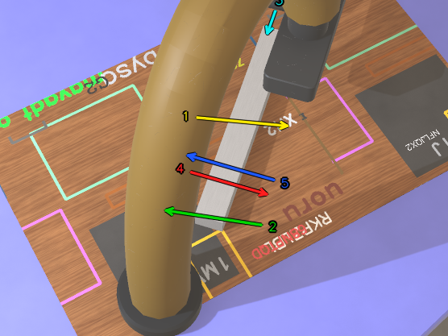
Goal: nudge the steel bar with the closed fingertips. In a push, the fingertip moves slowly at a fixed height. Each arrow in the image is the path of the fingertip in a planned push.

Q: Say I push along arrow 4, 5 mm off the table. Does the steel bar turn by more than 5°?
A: Yes.
